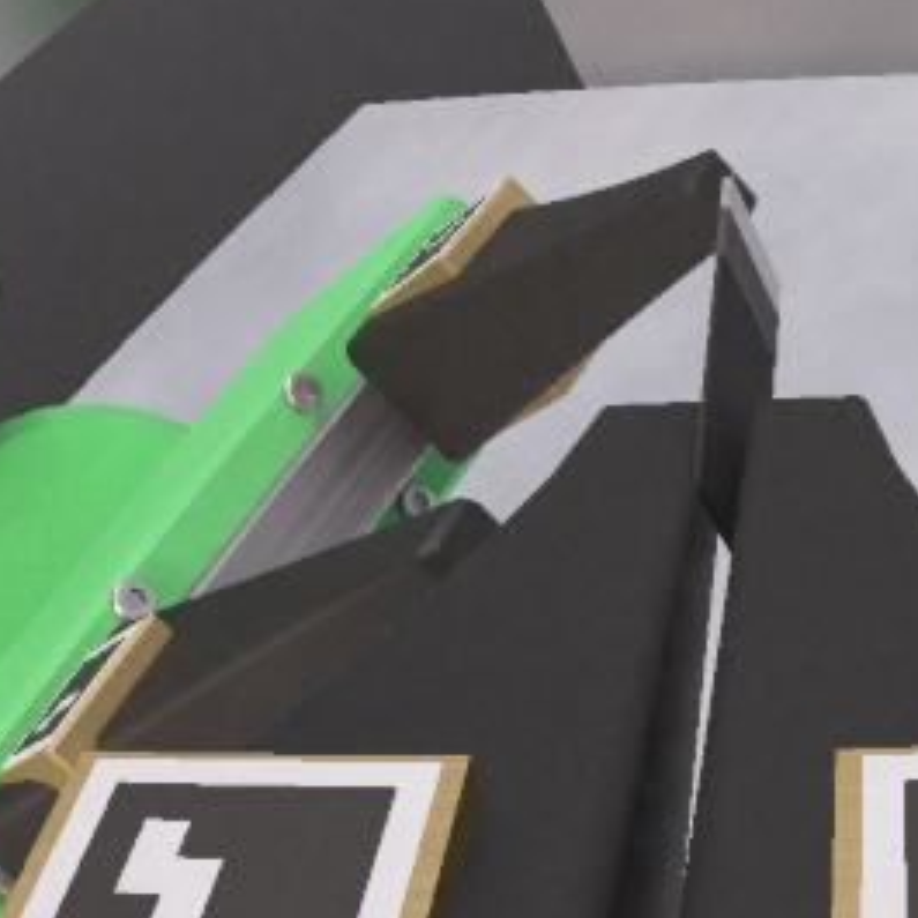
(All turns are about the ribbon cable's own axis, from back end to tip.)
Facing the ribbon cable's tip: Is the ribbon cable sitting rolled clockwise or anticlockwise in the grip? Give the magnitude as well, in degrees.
16° clockwise
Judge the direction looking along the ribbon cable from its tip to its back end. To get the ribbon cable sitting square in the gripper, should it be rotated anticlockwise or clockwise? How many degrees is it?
16° anticlockwise
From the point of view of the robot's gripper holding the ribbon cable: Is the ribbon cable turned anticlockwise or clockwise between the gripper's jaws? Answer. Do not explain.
anticlockwise
